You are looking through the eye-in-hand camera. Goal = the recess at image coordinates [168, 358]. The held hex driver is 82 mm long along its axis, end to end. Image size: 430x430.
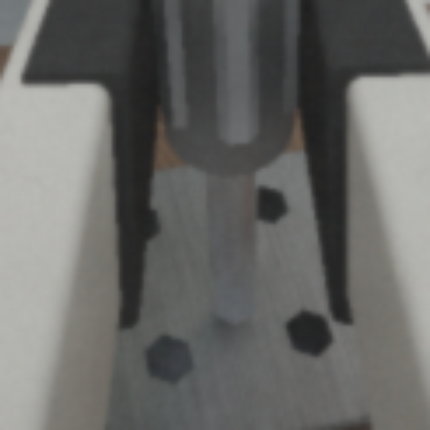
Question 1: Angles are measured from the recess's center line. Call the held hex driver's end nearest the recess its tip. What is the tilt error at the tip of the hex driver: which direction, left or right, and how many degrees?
Right, 8°
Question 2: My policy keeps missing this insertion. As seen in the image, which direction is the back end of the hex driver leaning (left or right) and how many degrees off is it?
Left, 8 degrees
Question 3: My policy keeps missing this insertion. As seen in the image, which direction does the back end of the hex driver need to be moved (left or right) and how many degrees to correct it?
Right, 8 degrees
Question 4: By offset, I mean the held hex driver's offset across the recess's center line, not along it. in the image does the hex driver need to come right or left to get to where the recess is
left
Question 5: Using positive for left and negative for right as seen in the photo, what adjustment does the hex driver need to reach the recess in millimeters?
+7.4 mm
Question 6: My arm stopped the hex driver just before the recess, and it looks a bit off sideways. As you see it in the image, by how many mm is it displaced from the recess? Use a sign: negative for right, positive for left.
-7.4 mm
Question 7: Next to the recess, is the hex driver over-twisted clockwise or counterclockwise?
clockwise
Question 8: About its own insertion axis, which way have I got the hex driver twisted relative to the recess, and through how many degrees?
Clockwise, through 14 degrees.
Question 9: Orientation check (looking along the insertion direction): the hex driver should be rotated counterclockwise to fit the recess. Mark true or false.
True
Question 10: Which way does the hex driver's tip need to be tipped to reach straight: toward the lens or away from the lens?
Toward the lens, by 4°.
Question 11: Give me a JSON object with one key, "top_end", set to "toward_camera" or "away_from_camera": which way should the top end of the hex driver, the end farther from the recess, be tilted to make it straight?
{"top_end": "away_from_camera"}
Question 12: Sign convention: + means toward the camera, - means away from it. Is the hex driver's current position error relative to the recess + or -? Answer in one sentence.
The error is -.
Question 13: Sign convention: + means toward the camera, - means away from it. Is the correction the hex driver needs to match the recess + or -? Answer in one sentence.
The correction is +.
